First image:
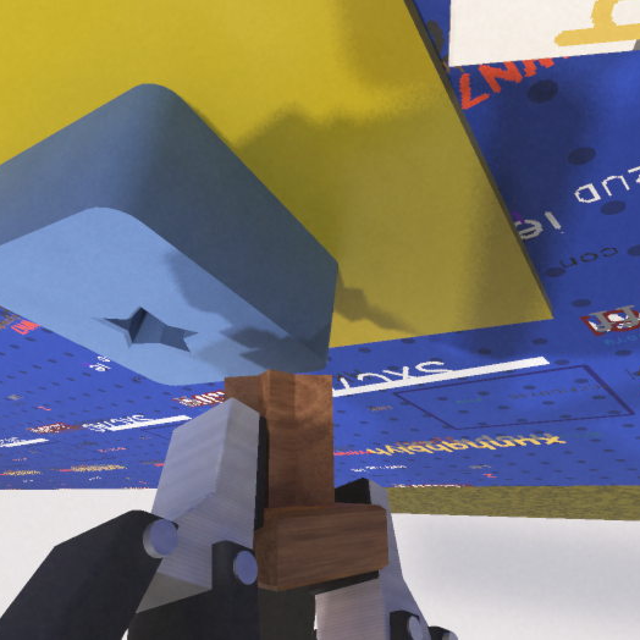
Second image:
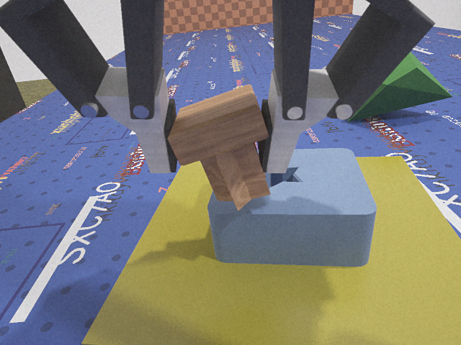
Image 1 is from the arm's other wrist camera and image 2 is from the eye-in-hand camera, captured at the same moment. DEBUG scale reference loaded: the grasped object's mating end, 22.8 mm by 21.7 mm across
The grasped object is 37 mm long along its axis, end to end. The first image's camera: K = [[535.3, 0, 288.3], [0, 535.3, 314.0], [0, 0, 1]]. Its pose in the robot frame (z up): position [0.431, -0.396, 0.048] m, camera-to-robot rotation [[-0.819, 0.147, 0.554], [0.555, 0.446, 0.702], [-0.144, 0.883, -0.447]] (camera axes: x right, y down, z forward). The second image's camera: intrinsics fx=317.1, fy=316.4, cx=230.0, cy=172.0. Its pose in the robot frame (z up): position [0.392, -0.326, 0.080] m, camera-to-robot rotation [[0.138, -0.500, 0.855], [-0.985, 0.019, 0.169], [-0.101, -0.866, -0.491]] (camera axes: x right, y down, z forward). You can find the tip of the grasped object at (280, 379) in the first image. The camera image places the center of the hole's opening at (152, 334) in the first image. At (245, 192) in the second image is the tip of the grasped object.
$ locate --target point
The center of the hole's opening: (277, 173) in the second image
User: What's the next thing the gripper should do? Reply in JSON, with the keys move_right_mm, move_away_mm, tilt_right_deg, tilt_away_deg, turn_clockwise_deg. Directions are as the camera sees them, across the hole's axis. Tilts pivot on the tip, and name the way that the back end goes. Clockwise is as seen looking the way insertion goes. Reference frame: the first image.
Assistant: {"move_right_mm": -30.2, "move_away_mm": 13.2, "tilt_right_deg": -10, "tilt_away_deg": -9, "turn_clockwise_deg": 10}

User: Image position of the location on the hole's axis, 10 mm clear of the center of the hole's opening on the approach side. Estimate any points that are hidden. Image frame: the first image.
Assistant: (141, 373)

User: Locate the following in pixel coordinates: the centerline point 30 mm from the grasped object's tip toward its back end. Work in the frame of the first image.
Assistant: (279, 528)

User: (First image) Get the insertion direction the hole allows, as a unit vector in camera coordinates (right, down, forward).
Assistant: [0.14, -0.88, 0.45]

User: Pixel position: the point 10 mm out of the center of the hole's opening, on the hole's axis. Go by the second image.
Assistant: (277, 155)

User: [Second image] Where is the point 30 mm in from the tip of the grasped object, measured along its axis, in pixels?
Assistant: (220, 125)

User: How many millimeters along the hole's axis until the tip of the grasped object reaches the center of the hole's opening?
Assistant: 9.1 mm

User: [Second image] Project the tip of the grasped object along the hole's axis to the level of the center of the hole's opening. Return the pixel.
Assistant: (247, 210)

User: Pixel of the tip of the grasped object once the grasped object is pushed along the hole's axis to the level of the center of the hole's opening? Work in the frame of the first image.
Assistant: (286, 340)
